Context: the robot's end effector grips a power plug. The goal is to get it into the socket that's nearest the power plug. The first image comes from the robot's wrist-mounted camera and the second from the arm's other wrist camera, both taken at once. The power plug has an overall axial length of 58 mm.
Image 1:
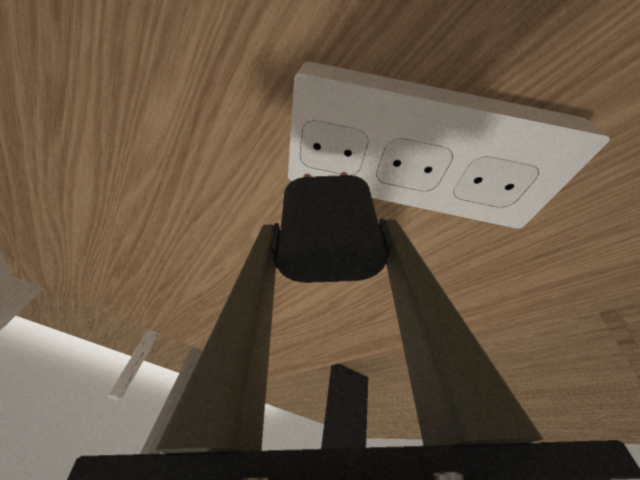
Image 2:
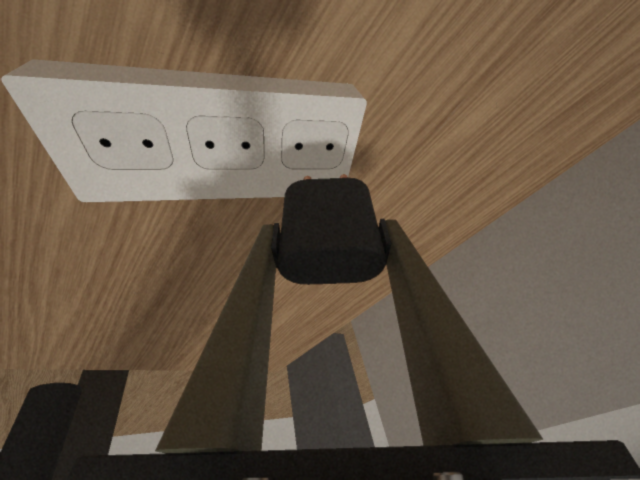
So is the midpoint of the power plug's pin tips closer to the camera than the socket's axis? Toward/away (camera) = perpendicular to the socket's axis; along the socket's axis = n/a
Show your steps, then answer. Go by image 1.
Image 1: tip at (325, 175), socket at (332, 149)
Image 2: tip at (325, 177), socket at (314, 146)
Let g be the gap along the axis, d the offset away from image 1's camera, and s the offset to the right in image 1
s ≈ -0.2 mm
In image 1 it looks 13.4 mm out along the axis: 0.49 g + 0.87 d = 13.4
In image 2 it looks 16.7 mm out along the axis: 0.52 g - 0.74 d - 0.42 s = 16.7
Solving: g = 29.9 mm, d = -1.4 mm
Answer: Yes
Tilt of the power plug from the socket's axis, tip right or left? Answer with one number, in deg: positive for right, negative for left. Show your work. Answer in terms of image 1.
Tip at (325, 175)
50 mm back along its center line: (330, 249)
If it were straight, that would be at (307, 246)
The difference has a component of 23.3 px right
At about 2.53 px/mm, that's 23.3 / 2.53 = 9.2 mm
Its back end leans asin(9.2 / 50) = 11° that way, so its tip points left
Answer: -11
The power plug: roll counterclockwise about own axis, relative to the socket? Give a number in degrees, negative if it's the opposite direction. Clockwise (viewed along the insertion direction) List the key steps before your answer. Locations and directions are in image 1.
Across its tip, its midline runs from (303, 176) to (347, 174)
Matched to the socket, that would run from (303, 173) to (347, 177)
So it's rolled about 10° counterclockwise
Answer: 10
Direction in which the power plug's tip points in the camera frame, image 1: [-0.02, -0.73, 0.69]
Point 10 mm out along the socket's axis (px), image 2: (317, 155)
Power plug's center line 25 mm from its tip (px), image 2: (327, 209)
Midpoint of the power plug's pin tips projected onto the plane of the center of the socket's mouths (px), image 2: (314, 148)
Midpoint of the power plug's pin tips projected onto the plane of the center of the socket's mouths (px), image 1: (332, 147)
